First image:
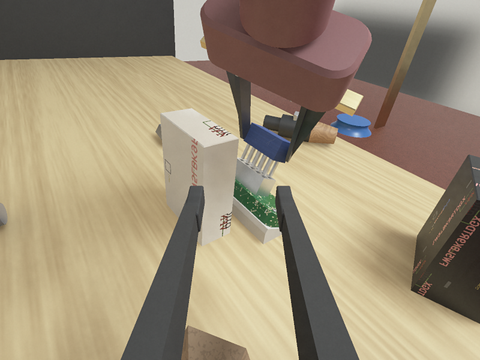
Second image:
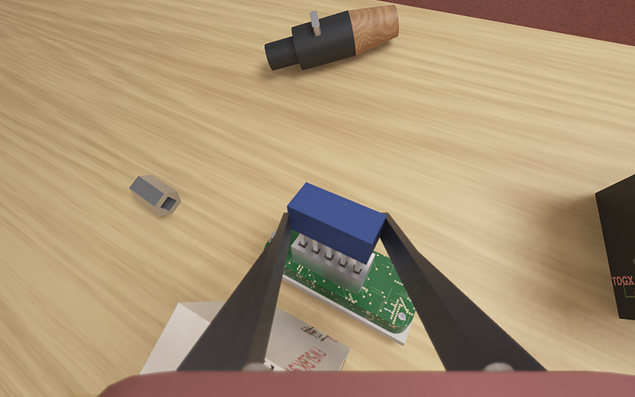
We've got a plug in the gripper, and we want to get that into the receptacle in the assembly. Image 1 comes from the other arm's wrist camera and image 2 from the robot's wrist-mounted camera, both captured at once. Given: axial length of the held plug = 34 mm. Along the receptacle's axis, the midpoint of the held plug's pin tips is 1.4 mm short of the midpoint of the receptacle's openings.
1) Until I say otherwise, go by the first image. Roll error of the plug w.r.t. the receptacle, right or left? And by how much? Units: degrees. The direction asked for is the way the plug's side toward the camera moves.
0 degrees
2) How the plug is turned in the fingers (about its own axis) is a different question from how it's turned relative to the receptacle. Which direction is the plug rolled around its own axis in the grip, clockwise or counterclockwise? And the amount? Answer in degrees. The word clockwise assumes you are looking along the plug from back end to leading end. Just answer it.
Clockwise, 29 degrees
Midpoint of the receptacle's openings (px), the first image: (255, 168)
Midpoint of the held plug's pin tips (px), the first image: (255, 167)
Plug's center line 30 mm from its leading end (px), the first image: (270, 137)
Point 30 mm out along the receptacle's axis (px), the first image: (269, 138)
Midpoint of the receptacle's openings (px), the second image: (332, 250)
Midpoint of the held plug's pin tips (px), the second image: (333, 249)
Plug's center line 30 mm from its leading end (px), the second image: (335, 215)
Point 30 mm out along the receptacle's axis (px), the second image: (335, 216)
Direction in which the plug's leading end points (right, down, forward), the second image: [0.00, 0.65, 0.76]
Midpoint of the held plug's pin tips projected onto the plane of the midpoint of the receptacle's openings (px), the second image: (332, 251)
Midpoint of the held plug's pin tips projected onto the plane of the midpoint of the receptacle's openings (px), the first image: (255, 168)
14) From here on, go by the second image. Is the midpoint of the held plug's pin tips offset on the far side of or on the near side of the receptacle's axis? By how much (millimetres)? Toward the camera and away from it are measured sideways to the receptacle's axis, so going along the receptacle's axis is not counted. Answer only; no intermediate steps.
0 mm
